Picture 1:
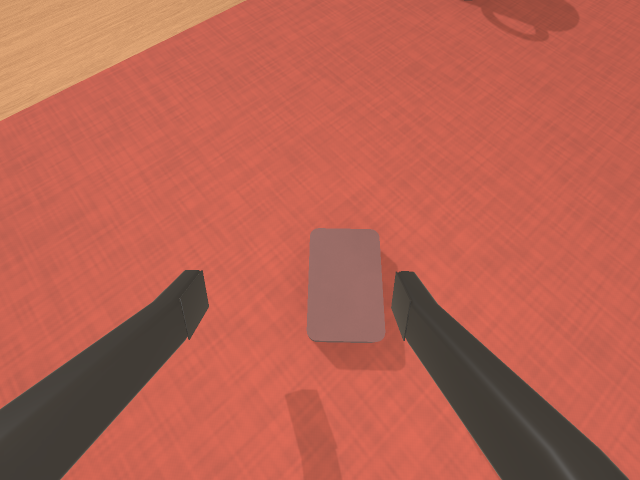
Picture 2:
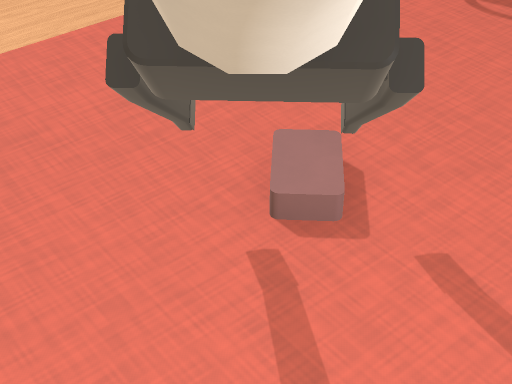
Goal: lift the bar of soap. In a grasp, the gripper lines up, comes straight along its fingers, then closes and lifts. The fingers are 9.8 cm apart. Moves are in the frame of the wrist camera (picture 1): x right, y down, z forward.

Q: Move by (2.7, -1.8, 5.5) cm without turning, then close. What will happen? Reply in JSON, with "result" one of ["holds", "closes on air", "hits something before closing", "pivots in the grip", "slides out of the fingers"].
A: {"result": "holds"}

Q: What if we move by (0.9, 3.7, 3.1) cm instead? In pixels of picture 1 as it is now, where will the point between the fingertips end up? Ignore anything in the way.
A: (317, 339)

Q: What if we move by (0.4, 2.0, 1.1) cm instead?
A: (308, 322)

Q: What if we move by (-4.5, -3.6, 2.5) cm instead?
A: (229, 223)

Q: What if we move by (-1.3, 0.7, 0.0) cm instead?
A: (274, 303)

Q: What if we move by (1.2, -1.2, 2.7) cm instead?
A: (323, 262)

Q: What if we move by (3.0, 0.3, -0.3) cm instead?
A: (358, 295)

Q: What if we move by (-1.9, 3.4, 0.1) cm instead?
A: (264, 352)

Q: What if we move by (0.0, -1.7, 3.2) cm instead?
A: (303, 254)
